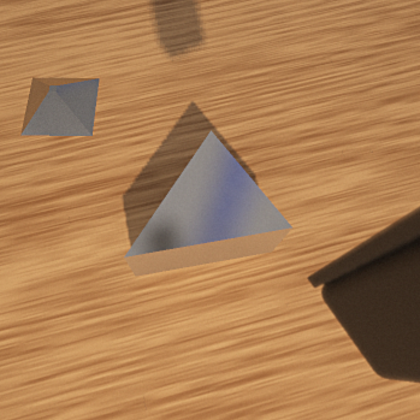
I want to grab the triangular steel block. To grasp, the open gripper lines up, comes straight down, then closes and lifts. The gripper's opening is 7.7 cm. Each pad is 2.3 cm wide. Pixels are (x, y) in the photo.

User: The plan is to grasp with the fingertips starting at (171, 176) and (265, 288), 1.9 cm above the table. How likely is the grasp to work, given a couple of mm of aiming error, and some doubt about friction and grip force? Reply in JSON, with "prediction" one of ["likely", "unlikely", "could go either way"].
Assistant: {"prediction": "could go either way"}
